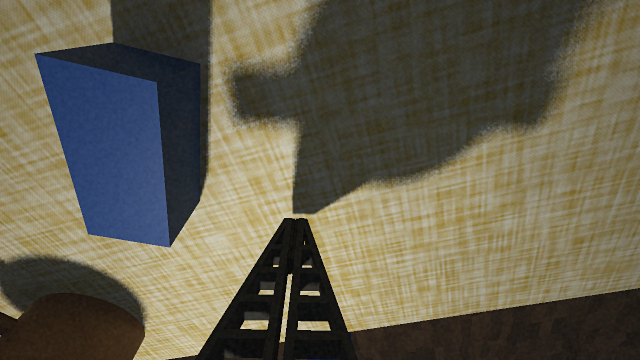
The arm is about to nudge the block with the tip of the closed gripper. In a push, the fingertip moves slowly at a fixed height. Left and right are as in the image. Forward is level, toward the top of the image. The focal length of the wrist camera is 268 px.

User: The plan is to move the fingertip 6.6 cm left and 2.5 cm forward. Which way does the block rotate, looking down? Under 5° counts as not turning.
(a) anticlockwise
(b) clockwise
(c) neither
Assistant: b

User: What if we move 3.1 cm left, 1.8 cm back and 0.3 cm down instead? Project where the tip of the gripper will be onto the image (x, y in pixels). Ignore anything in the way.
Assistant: [246, 245]

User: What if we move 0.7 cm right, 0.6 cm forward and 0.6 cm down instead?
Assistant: [308, 210]
